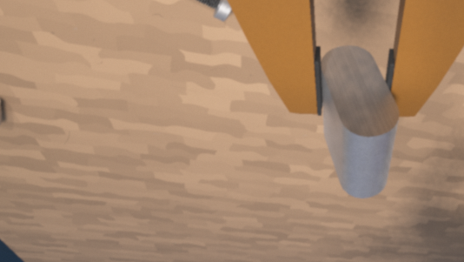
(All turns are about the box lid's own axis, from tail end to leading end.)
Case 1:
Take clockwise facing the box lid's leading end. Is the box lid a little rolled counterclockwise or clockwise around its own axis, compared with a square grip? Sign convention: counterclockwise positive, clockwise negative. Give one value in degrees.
-19
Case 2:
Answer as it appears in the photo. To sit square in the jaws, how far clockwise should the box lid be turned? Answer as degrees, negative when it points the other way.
19
